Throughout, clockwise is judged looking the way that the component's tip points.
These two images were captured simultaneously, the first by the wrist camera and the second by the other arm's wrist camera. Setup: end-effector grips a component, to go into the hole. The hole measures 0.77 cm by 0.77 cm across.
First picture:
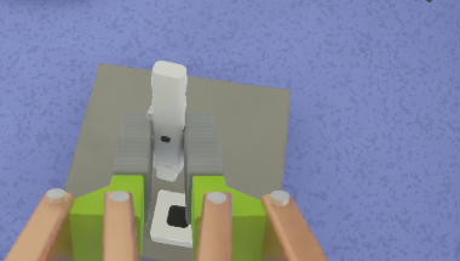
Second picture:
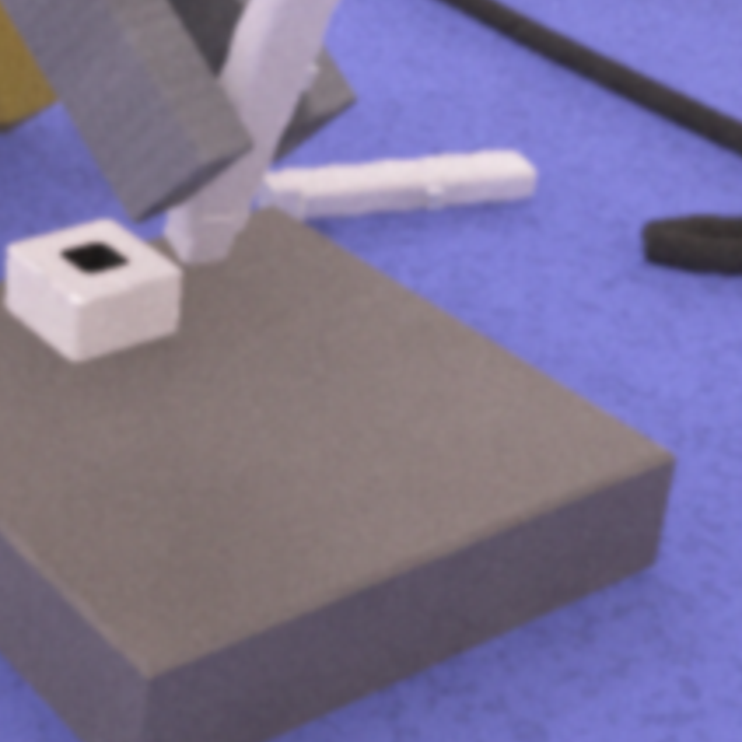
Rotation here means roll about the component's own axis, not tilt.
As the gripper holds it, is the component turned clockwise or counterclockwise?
clockwise
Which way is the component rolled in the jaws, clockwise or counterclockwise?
clockwise
